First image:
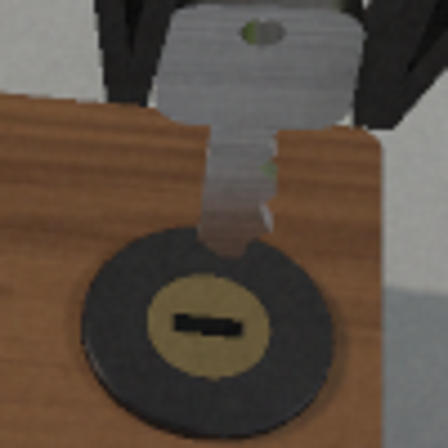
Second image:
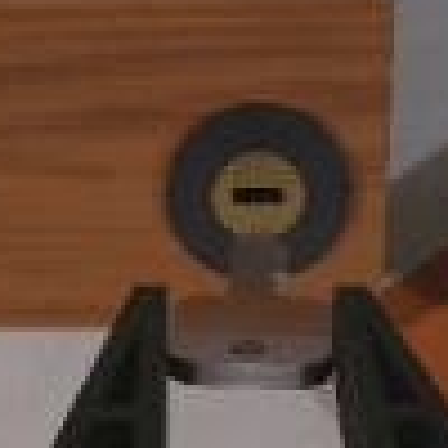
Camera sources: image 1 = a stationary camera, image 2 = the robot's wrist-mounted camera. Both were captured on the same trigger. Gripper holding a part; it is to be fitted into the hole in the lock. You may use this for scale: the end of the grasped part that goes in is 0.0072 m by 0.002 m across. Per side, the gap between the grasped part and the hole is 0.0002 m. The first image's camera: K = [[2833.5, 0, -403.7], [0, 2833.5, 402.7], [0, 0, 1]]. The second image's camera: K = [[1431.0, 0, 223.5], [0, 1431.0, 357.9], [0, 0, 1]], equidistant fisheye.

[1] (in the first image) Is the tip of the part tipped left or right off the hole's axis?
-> right
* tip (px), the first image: (231, 249)
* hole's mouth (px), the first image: (208, 326)
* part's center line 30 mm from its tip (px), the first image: (255, 70)
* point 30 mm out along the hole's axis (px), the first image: (256, 162)
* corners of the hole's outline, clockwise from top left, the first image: (173, 313), (244, 320), (243, 339), (172, 331)
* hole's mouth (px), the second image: (258, 196)
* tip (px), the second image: (262, 237)
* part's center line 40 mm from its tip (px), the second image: (247, 370)
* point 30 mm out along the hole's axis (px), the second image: (268, 274)
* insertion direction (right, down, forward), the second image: [-0.02, -0.43, 0.90]
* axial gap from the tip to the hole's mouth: 16 mm
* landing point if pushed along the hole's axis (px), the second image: (258, 200)
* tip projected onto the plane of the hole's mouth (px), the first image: (207, 330)
